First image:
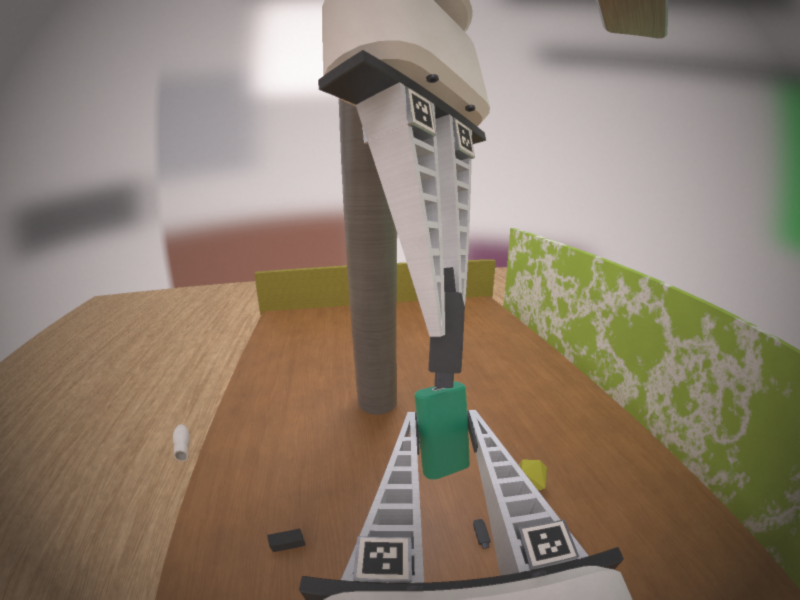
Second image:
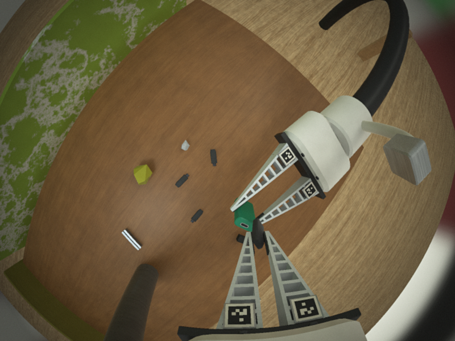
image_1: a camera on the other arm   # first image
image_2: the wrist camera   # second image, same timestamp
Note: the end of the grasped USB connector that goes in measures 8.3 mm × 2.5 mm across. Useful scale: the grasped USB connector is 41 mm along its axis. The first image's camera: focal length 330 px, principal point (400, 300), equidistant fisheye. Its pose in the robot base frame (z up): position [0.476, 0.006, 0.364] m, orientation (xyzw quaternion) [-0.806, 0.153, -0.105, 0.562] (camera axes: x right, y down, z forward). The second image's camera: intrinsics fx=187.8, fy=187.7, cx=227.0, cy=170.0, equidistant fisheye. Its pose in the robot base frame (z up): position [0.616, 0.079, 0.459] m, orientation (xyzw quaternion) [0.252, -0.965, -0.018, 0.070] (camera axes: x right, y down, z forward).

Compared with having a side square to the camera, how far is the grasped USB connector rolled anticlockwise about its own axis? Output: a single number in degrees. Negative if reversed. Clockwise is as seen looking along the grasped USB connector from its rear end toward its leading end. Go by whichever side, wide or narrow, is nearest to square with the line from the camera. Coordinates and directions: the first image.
3

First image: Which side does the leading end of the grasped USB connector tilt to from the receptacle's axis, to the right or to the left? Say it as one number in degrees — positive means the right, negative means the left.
-8

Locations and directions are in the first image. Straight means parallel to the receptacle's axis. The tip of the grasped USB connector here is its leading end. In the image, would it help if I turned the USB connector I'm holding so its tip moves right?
Yes

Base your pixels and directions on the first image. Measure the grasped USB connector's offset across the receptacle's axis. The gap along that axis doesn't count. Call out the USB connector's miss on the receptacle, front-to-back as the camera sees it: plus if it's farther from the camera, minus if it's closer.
-17.5 mm

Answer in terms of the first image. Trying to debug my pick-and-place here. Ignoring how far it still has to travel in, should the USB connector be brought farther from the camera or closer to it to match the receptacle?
Farther

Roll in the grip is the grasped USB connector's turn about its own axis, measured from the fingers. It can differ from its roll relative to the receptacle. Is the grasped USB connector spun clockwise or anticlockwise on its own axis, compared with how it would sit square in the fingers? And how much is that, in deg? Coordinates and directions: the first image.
Anticlockwise, 31°

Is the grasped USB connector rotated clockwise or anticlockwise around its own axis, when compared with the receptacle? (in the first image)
Clockwise

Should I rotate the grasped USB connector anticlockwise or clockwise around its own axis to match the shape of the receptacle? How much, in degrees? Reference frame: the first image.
Anticlockwise, 26°
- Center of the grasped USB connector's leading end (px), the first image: (443, 387)
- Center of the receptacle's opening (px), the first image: (441, 387)
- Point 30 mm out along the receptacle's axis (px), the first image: (435, 327)
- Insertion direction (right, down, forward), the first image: [0.11, 0.99, 0.07]
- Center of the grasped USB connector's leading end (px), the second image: (258, 220)
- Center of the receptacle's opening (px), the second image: (244, 225)
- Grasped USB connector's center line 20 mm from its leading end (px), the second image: (258, 231)
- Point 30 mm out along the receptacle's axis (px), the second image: (246, 243)
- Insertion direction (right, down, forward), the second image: [0.03, -0.33, 0.94]
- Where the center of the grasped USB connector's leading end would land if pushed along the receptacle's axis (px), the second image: (257, 217)
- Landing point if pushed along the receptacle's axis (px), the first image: (444, 400)
